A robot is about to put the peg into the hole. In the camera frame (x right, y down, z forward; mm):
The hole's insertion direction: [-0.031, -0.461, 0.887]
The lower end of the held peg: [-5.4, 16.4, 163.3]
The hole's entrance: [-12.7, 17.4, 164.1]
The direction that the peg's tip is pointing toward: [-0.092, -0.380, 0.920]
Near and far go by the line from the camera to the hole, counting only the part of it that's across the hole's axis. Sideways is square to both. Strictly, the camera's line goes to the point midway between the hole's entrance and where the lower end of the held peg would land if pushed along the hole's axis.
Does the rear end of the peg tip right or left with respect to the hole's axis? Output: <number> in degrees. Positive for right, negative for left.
+3
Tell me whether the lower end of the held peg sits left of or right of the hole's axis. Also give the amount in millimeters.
7 mm right
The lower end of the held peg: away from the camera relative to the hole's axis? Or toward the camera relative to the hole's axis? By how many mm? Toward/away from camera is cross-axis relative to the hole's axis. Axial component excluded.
2 mm toward
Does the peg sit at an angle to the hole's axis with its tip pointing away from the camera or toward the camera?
away
